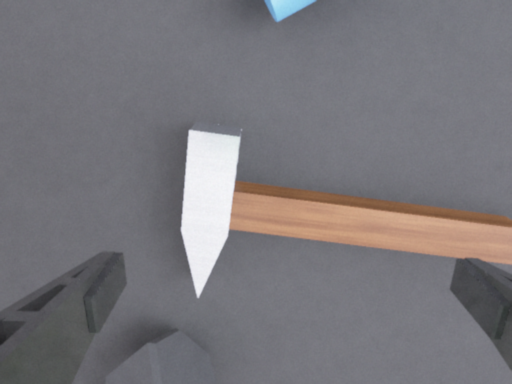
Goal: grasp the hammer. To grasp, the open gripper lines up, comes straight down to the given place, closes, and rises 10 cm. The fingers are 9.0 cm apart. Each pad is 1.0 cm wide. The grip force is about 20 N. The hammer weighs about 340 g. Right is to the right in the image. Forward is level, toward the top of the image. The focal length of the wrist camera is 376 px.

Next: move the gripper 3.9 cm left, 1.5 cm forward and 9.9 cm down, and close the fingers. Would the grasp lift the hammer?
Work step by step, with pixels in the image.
Open fingertips: [108, 139] and [285, 142]
Their height above the table: 0.7 cm
Way in: clear.
The fingers overlap it by 1.7 cm from their tips.
Width at the pads: 2.3 cm
Once gripped, the pads press on it head-on.
Weight: about 340 g
Center of mass: [227, 200], 3.1 cm horizontally from the middle of where it's gripped
The pads can hold that.
Answer: Yes.

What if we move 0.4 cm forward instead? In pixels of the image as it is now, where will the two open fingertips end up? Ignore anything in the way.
[123, 253] and [455, 259]

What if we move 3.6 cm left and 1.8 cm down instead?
[31, 238] and [312, 243]

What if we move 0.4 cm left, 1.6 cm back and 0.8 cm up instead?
[109, 335] and [440, 341]

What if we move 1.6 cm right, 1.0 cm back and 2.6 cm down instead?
[198, 252] and [454, 257]

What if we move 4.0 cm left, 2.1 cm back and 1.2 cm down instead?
[21, 305] and [299, 309]

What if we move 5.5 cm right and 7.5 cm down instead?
[297, 181] and [491, 184]
